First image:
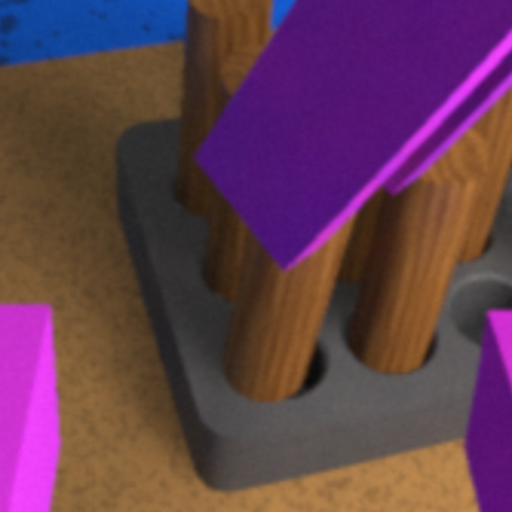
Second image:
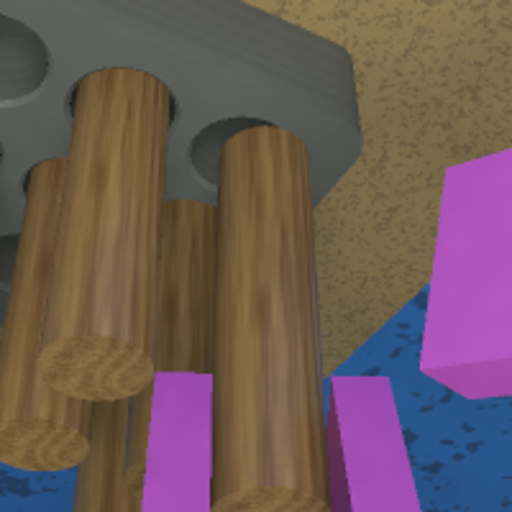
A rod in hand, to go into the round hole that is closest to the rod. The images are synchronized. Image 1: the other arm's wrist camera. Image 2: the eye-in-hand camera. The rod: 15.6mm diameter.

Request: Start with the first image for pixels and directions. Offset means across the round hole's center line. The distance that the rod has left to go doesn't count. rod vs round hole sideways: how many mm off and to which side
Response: 2 mm, left

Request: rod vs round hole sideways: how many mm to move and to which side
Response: 2 mm, right

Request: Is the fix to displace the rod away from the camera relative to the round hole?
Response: Yes

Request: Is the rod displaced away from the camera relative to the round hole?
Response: No

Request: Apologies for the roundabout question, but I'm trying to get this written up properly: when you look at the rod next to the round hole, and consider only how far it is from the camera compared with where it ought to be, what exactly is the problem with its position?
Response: It's too close to the camera

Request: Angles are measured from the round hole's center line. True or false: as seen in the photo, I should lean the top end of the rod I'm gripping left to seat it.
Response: True

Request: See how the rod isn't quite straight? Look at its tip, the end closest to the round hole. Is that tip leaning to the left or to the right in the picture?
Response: Left

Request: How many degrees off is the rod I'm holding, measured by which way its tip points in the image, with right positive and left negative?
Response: -3°
